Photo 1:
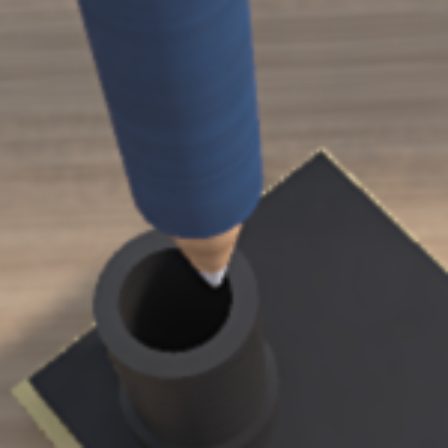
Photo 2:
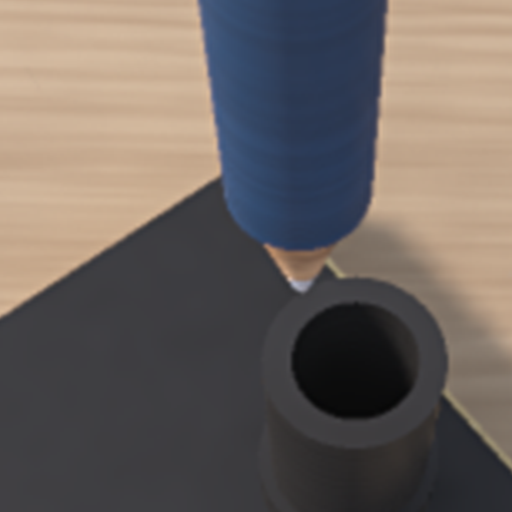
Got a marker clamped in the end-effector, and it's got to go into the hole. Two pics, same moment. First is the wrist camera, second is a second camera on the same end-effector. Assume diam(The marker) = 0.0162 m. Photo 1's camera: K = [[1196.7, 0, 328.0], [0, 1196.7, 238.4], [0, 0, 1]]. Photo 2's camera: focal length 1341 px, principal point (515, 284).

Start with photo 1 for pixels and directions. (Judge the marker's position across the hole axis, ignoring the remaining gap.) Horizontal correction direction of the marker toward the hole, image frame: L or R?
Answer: L
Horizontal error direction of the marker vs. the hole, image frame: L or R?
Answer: R
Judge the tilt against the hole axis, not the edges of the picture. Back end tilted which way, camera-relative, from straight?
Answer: Away from the camera.
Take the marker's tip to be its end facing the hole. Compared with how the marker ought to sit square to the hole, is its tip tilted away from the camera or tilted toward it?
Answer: Toward it
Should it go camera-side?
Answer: No.
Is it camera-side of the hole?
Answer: Yes.
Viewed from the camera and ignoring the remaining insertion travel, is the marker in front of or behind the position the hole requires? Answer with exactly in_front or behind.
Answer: in_front
